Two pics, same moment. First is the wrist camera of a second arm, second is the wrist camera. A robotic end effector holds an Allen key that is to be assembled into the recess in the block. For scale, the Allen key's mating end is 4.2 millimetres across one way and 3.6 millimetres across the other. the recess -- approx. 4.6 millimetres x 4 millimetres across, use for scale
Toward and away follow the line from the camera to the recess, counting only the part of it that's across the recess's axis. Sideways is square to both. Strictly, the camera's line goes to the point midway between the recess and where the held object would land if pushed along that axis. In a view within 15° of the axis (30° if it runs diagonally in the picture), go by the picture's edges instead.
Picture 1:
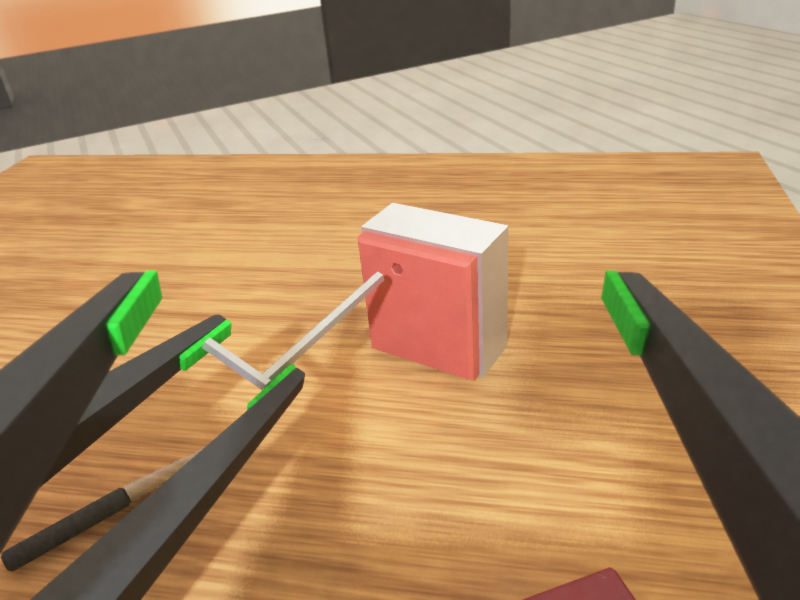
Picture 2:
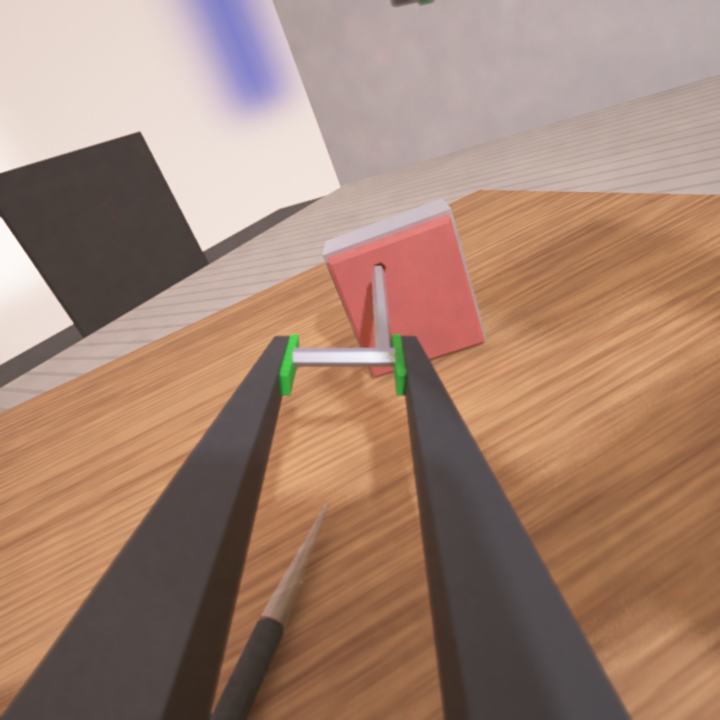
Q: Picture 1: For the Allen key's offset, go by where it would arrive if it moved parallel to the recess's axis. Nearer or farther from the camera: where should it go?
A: farther
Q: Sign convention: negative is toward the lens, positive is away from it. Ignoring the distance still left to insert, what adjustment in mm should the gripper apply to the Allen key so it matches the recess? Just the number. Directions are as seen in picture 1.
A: 2
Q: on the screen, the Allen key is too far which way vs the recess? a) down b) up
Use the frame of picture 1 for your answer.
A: b
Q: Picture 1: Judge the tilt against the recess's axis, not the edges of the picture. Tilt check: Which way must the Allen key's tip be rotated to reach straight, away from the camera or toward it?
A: The tip must be rotated 2° away from the camera.
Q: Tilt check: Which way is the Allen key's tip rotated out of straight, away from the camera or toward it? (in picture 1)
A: The tip is rotated 2° toward the camera.
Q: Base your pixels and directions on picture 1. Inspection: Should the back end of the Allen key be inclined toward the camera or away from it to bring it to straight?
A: The back end should be inclined 2° toward the camera.
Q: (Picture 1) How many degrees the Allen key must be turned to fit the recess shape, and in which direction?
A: 20° counterclockwise
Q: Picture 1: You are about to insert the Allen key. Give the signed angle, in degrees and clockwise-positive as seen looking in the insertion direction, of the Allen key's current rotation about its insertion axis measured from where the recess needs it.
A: +20°
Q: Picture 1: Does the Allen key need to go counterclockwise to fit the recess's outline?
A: Yes
